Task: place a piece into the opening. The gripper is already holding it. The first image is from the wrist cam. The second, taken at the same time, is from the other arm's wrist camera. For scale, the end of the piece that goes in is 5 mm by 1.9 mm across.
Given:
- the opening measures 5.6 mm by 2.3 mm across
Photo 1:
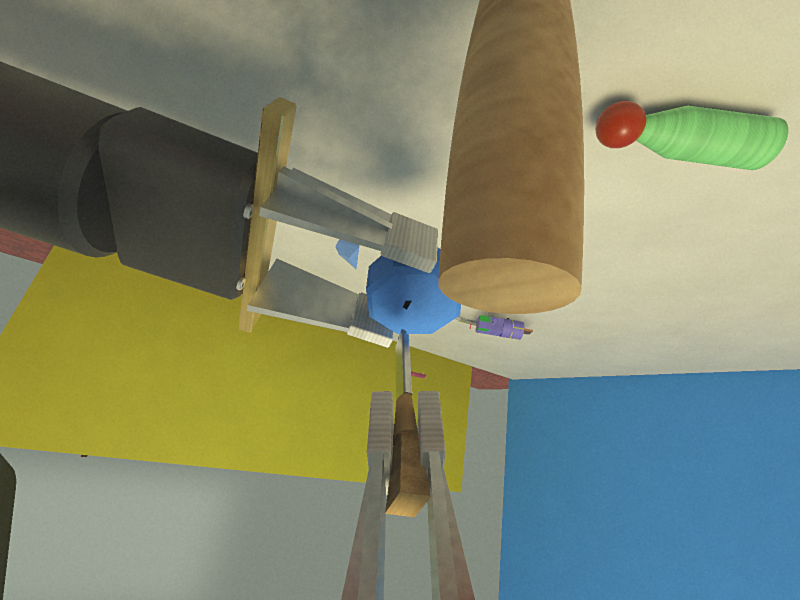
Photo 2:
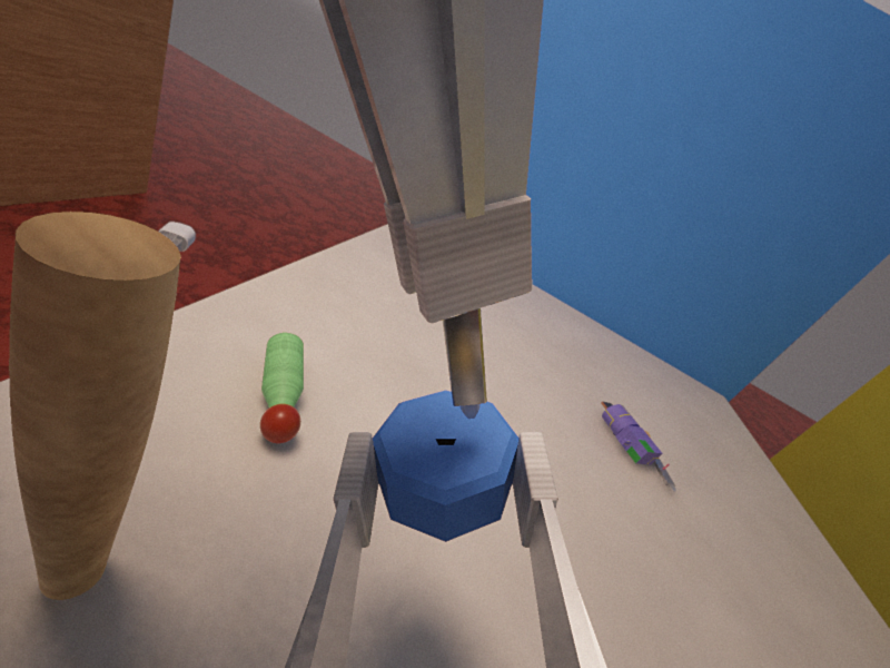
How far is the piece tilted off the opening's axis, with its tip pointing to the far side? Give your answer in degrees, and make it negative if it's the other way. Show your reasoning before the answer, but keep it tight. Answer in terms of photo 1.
Tip at (401,330)
50 mm back along its center line: (406,459)
If it were straight, that would be at (399,468)
The difference has a component of 7.4 px to the near side
At about 1.52 px/mm, that's 7.4 / 1.52 = 4.9 mm
Its tail end leans asin(4.9 / 50) = 6° that way, so its tip points to the far side
=> 6

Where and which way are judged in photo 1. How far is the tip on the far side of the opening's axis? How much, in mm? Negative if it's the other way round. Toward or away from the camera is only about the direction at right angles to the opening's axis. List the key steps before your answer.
Photo 1: tip at (401,330), opening at (406,304)
Photo 2: tip at (471,417), opening at (445,442)
Let g be the gap along the axis, d the offset away from photo 1's camera, and s the offset to the right in photo 1
s ≈ -1.9 mm
In photo 1 it looks 10.0 mm out along the axis: 0.71 g + 0.71 d + 0.01 s = 10.0
In photo 2 it looks 6.3 mm across the axis (right is positive): 0.94 d - 0.35 s = 6.3
Solving: g = 8.1 mm, d = 6.0 mm
=> 6.0

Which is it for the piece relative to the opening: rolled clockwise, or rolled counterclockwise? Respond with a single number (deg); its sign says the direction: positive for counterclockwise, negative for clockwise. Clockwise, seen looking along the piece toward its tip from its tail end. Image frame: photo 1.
2
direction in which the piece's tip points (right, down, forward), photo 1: [-0.02, -0.59, 0.81]
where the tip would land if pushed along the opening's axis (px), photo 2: (470,441)
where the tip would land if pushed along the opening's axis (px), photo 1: (401,315)

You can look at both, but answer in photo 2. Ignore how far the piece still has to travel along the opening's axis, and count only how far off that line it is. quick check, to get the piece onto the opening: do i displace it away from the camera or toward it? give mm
toward the camera, 0.6 mm
